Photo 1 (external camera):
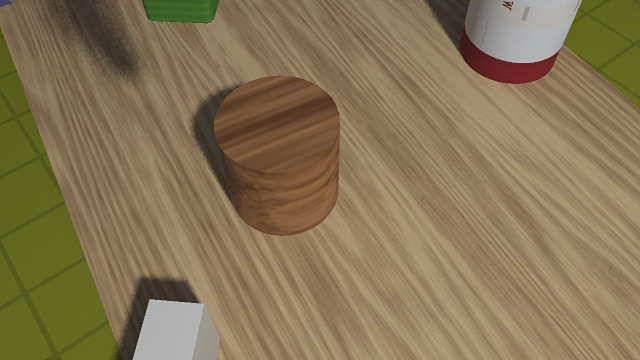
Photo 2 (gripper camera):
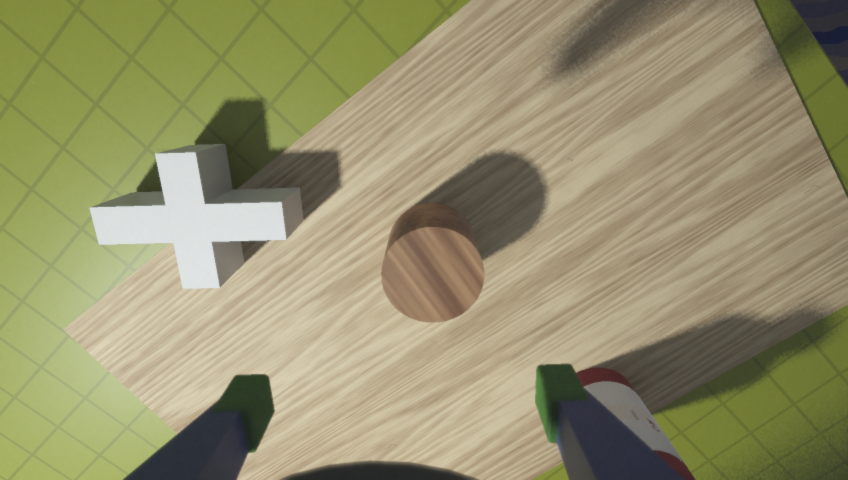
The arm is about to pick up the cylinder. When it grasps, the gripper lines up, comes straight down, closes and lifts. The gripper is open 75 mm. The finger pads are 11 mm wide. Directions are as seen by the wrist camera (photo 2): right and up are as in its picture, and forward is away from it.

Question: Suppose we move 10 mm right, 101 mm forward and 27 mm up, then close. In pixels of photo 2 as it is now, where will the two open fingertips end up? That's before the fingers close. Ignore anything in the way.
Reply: [358, 273] and [507, 267]

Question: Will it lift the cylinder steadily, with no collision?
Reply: Yes

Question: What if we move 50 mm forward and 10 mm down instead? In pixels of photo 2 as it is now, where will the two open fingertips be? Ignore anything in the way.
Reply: [313, 376] and [504, 370]

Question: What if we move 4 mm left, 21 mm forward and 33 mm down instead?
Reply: [280, 471] and [507, 465]
